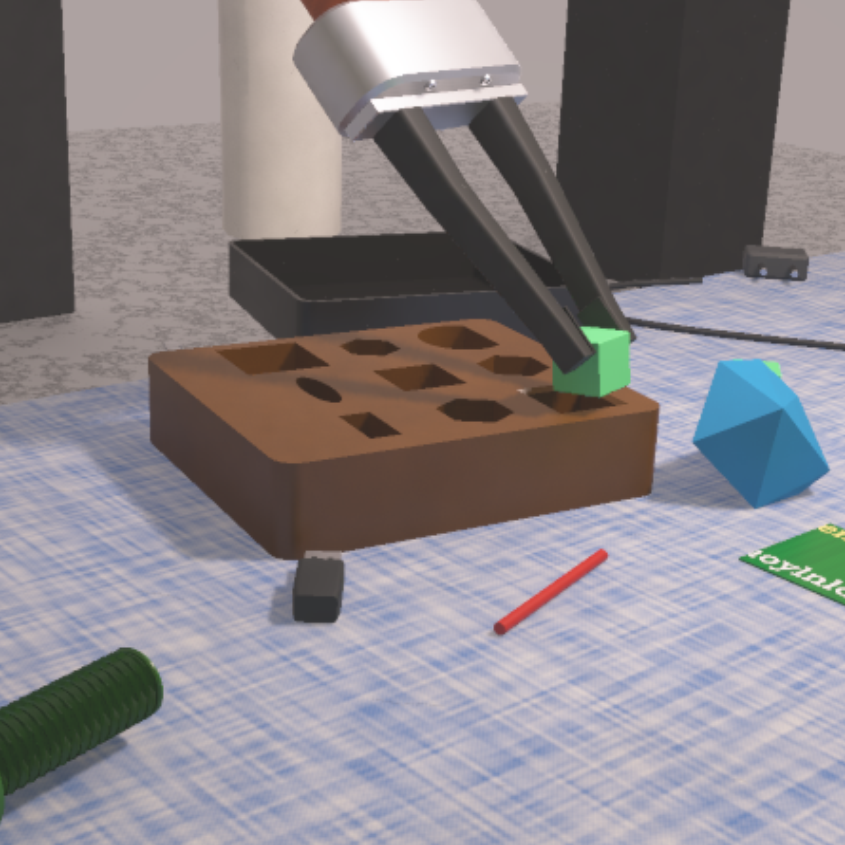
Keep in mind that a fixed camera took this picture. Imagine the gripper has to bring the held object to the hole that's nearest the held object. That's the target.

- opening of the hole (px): [572, 396]
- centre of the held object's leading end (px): [591, 388]
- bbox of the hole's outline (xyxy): [523, 382, 621, 411]
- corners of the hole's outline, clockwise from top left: [523, 390], [581, 382], [621, 403], [562, 411]
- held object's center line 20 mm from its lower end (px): [590, 336]
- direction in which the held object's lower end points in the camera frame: [0.04, 0.95, 0.30]
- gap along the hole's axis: 0.7 cm
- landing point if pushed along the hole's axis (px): [590, 405]
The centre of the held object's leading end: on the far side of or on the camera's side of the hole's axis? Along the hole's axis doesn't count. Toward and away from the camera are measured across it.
camera's side
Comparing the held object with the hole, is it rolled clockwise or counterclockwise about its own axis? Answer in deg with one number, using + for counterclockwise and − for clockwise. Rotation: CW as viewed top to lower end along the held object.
+22
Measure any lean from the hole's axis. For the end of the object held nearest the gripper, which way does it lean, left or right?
left
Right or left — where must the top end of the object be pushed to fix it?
It must be pushed to the right.
